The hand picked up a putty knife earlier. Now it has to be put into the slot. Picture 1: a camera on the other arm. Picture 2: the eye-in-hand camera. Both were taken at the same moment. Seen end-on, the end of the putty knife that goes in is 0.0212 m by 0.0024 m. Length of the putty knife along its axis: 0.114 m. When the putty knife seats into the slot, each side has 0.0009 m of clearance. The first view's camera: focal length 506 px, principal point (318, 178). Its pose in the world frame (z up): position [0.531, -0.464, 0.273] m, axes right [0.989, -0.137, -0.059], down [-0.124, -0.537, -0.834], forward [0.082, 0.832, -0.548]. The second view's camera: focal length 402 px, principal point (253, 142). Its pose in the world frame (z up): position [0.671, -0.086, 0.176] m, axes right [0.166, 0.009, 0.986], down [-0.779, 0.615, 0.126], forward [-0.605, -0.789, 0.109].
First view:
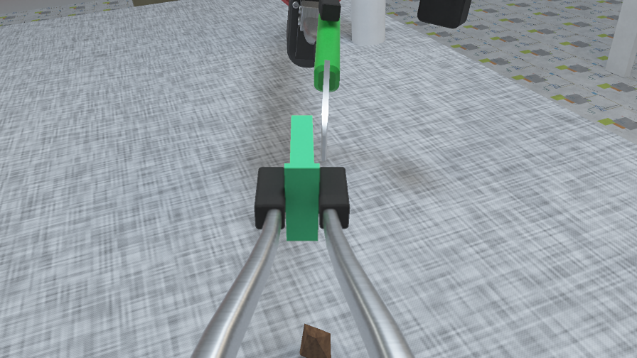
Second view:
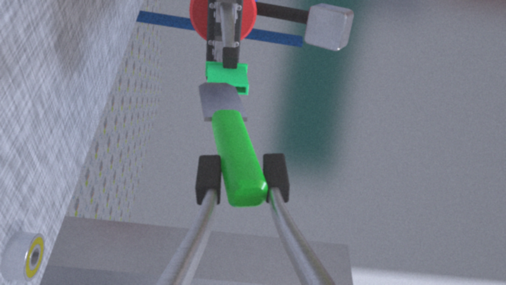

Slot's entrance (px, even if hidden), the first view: (301, 146)
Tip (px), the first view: (323, 148)
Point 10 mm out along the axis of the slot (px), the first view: (301, 132)
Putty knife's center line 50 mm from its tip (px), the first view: (326, 80)
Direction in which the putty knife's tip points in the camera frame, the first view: [-0.03, 0.67, -0.74]
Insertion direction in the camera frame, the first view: [0.03, 0.60, -0.80]
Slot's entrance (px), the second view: (227, 89)
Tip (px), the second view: (215, 83)
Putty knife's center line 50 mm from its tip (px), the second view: (226, 119)
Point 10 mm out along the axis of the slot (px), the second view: (228, 95)
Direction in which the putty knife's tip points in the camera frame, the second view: [-0.18, -0.48, 0.86]
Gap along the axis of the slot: 11.1 mm
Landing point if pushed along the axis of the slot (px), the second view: (215, 76)
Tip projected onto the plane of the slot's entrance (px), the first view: (324, 165)
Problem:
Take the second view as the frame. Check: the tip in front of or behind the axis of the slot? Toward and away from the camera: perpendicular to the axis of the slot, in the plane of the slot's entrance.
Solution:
In front
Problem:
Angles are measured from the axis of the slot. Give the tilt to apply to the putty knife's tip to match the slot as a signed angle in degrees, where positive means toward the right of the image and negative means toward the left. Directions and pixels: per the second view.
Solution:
+6°
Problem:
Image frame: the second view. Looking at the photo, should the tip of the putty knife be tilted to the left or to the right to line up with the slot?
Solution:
To the right.
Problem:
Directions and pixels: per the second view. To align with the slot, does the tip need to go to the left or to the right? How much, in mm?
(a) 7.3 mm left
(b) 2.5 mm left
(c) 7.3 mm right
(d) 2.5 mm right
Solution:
c
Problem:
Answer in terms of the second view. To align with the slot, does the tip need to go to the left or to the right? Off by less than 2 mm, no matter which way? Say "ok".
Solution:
Right
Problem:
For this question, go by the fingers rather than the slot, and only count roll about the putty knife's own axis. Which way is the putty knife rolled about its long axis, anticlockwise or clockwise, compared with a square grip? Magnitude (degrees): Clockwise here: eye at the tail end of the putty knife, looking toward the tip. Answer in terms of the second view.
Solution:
Clockwise, 5 degrees
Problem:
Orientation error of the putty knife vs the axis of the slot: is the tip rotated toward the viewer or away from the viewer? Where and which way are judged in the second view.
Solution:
Away
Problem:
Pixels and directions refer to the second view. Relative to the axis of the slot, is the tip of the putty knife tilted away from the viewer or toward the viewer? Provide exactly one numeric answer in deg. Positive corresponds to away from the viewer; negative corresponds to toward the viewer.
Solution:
3
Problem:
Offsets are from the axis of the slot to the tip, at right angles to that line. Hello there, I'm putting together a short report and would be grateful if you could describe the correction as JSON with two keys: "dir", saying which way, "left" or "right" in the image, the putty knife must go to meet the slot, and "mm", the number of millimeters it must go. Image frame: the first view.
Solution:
{"dir": "left", "mm": 8.1}
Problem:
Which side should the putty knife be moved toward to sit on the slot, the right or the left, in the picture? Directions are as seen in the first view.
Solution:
left
